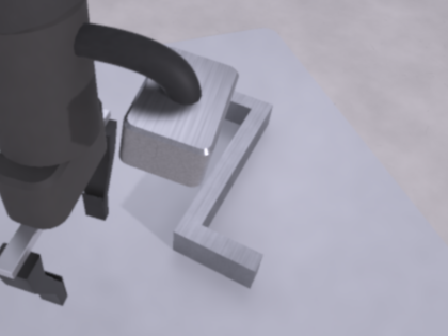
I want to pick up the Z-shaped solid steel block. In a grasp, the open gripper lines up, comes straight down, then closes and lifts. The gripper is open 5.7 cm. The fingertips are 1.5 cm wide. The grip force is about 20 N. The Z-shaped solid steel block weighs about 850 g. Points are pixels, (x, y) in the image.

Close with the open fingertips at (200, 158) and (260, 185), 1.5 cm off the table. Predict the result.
It's held firmly, and lifts cleanly.
